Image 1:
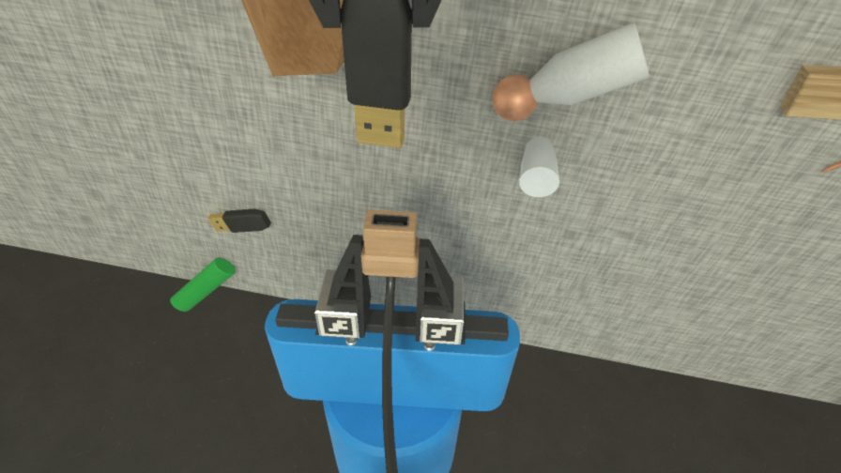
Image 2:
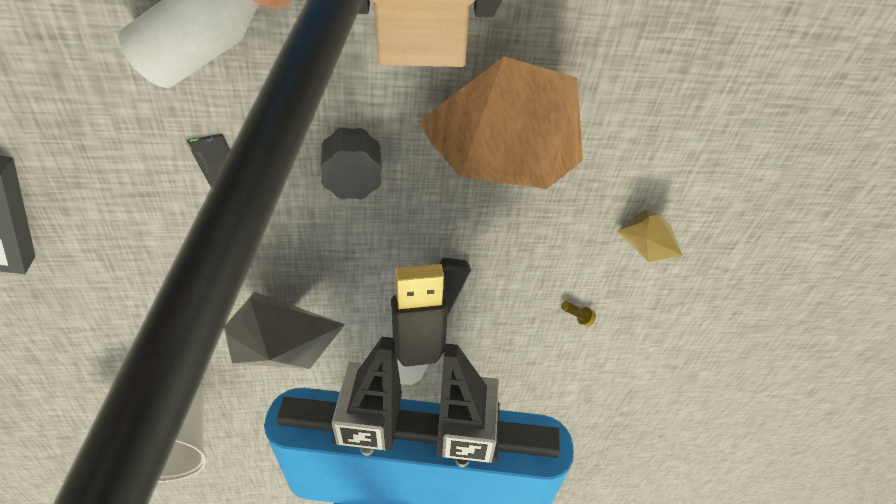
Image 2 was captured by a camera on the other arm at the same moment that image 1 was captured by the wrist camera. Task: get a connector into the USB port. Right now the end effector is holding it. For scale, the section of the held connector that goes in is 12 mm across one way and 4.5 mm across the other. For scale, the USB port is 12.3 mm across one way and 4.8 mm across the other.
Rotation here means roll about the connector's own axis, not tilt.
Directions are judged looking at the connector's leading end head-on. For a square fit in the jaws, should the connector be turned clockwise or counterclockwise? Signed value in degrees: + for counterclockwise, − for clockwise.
-15
